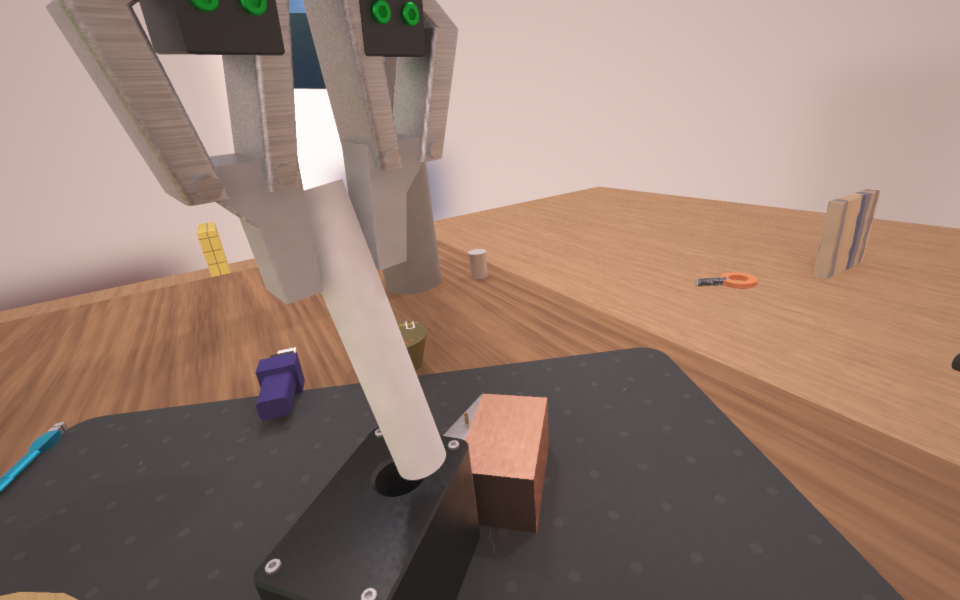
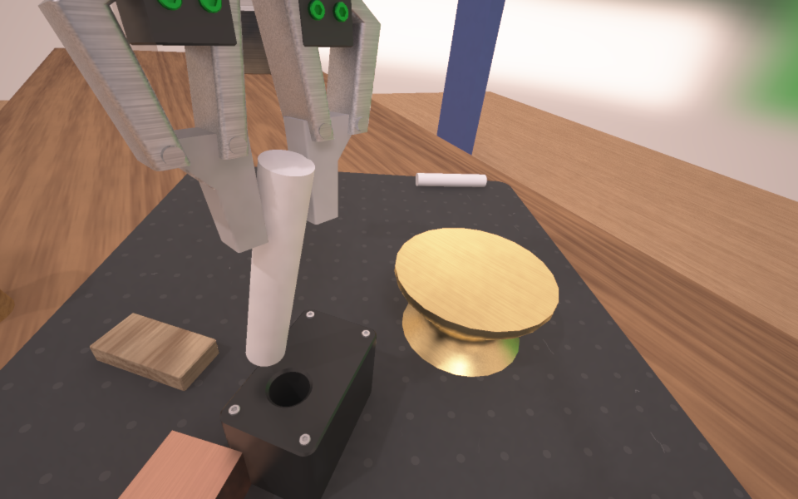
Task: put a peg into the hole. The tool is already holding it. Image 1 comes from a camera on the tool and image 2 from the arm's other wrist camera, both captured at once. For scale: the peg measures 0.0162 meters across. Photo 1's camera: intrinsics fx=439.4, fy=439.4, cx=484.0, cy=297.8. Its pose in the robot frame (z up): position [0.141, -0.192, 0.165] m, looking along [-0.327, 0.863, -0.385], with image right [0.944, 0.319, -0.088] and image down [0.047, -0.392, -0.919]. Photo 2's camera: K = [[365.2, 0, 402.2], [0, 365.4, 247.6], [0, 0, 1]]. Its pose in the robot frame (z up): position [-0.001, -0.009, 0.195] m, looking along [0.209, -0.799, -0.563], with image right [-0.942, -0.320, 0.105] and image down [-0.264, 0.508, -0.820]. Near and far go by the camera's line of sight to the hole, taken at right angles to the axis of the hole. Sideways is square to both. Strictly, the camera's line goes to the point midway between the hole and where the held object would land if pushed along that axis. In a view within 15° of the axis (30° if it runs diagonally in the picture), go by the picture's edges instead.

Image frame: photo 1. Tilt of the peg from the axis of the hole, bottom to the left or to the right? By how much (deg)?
right, 9 deg
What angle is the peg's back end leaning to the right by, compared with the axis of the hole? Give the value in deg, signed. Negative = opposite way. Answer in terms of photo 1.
-9
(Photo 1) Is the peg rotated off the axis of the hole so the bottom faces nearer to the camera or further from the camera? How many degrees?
nearer, 5 deg
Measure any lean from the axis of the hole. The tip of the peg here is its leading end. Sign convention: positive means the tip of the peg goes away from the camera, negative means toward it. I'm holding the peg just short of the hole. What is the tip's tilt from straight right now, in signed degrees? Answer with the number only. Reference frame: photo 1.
-5
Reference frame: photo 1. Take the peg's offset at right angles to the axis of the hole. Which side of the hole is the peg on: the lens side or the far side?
the lens side
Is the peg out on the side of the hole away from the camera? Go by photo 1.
No
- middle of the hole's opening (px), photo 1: (399, 474)
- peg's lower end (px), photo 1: (422, 460)
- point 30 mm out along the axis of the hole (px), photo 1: (384, 405)
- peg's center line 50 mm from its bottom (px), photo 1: (368, 327)
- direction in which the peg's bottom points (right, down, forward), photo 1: [0.27, 0.90, 0.34]
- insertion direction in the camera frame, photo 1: [0.09, 0.92, 0.38]
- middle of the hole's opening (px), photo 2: (289, 386)
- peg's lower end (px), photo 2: (265, 350)
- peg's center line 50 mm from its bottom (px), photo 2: (275, 265)
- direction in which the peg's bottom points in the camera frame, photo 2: [-0.28, 0.77, 0.57]
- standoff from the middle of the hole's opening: 13.0 mm
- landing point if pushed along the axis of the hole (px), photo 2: (268, 369)
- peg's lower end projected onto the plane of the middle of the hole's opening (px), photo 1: (427, 490)
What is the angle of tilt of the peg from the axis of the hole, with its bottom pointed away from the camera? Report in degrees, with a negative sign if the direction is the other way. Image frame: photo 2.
6
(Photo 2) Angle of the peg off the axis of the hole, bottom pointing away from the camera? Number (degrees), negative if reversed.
6
